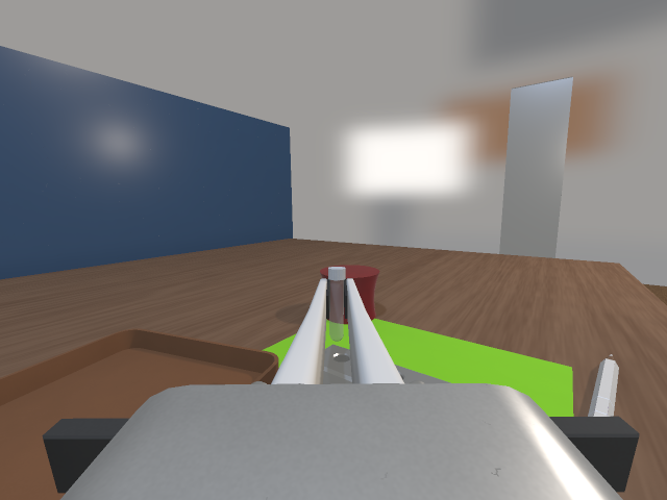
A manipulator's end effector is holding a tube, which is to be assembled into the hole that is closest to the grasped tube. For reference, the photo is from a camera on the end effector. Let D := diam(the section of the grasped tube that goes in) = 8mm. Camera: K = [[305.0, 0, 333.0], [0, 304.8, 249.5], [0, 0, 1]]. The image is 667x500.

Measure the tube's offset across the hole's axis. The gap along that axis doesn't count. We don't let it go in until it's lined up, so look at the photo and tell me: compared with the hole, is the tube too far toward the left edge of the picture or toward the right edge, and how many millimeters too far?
Toward the left edge, 2.8 mm
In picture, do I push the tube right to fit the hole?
Yes
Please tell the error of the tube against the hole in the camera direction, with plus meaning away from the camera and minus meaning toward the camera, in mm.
+5.5 mm
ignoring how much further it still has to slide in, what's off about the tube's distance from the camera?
it's too far
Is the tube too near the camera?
No
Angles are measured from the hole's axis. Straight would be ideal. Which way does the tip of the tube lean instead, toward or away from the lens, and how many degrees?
Toward the lens, 3°
